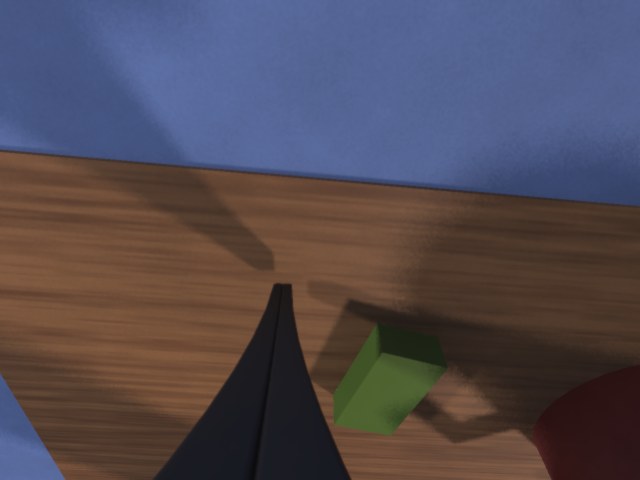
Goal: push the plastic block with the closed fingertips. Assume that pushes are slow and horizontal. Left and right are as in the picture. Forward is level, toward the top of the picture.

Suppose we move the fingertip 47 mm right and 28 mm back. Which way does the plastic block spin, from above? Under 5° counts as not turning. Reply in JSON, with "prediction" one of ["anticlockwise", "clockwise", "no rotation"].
{"prediction": "clockwise"}

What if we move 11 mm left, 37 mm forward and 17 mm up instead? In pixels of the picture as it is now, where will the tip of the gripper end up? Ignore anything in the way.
(216, 212)

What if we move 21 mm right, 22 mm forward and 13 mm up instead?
(361, 259)

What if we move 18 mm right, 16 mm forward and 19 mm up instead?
(347, 295)
